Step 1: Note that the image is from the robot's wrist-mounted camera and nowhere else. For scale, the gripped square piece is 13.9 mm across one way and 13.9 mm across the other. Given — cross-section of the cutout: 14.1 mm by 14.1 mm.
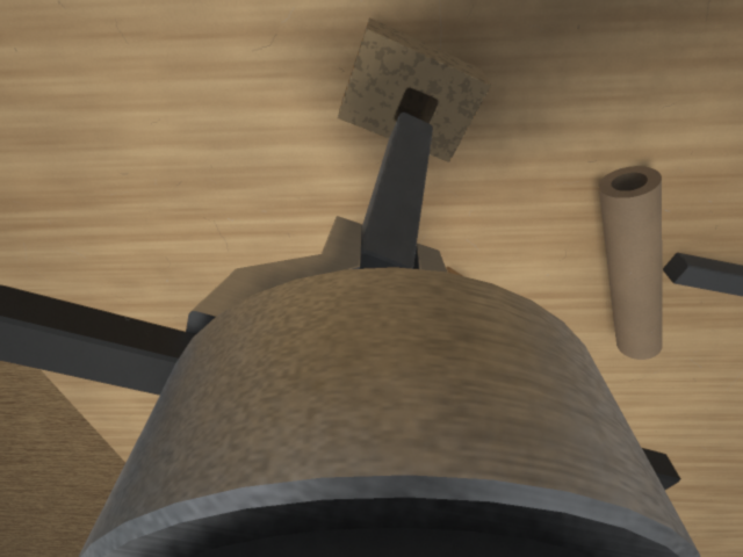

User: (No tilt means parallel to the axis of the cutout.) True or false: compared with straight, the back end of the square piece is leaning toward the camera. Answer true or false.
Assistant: false
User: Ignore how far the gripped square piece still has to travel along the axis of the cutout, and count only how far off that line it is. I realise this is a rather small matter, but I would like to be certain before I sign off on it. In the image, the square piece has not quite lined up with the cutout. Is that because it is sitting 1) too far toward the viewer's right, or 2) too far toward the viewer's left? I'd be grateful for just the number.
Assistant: 2
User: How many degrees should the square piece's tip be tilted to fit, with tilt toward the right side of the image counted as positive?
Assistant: -8°
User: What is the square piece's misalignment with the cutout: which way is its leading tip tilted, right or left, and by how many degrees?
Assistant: Right, 8 degrees
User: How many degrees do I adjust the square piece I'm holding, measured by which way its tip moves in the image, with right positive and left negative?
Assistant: -8°
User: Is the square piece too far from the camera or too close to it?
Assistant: Too far from the camera, by 5.1 mm.
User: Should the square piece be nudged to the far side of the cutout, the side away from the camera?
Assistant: No
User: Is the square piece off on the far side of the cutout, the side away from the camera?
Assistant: Yes
